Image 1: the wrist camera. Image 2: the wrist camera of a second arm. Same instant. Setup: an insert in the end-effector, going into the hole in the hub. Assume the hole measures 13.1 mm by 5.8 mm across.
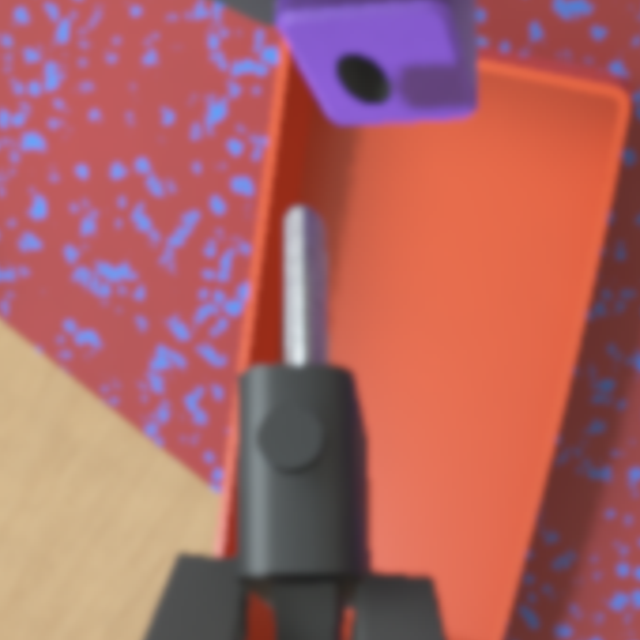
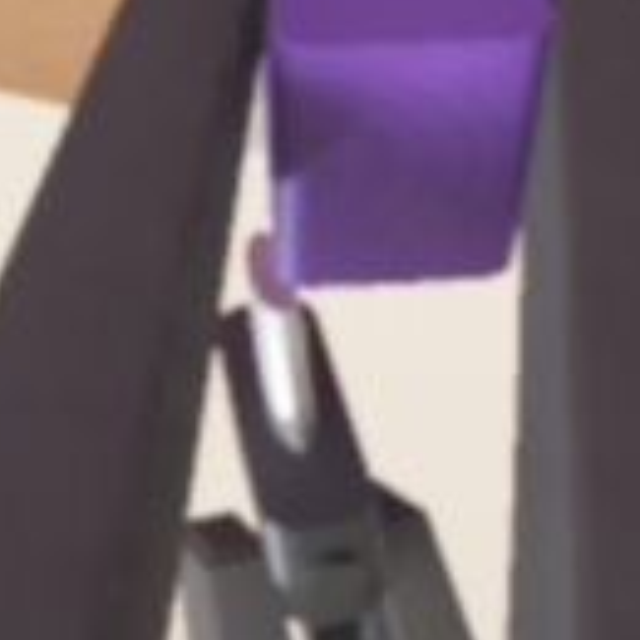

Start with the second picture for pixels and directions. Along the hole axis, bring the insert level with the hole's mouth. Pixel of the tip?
(269, 145)
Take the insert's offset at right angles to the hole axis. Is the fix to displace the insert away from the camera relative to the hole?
No
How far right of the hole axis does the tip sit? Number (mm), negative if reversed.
-6
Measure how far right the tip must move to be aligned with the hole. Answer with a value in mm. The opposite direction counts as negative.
6
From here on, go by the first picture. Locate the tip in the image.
(306, 229)
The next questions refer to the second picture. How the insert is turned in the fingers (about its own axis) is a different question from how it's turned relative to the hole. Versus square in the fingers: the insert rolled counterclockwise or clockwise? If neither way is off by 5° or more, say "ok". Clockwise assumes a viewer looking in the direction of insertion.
counterclockwise
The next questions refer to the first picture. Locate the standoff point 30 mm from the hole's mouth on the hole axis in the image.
(353, 346)
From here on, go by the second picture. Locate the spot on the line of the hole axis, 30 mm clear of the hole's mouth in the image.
(336, 365)
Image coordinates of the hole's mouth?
(346, 156)
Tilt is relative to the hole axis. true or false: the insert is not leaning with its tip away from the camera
false
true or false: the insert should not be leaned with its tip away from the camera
true
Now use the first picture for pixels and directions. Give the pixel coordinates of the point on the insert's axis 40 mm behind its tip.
(311, 606)
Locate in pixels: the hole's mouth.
(363, 80)
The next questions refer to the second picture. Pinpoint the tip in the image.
(269, 270)
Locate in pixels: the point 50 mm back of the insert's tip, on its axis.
(315, 561)
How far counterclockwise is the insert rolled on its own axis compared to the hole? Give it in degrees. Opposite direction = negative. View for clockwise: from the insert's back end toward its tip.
-9
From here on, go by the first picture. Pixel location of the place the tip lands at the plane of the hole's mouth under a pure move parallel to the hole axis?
(313, 90)
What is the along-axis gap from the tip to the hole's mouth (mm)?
17 mm
